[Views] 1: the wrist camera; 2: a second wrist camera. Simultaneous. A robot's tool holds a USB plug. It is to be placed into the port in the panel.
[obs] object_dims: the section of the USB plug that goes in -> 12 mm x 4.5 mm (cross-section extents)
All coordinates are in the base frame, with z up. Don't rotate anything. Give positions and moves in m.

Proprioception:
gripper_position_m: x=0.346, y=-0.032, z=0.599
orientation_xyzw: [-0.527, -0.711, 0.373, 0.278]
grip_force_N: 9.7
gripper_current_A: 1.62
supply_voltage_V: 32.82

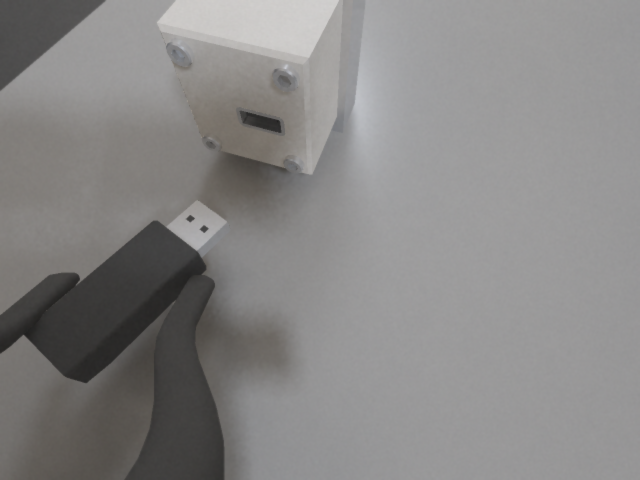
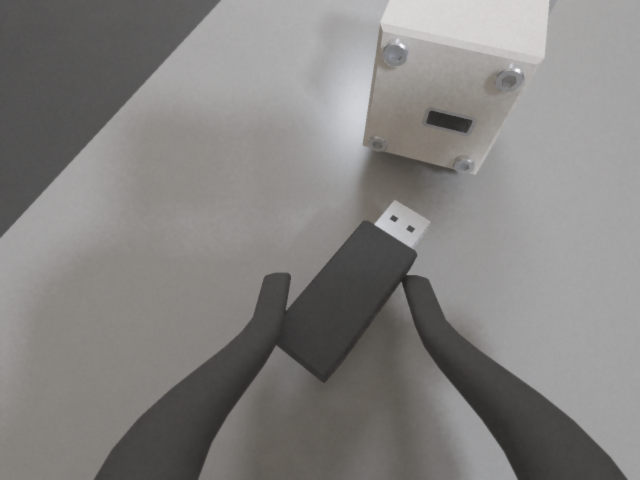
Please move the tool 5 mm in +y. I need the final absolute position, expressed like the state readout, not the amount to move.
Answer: x=0.346, y=-0.027, z=0.599
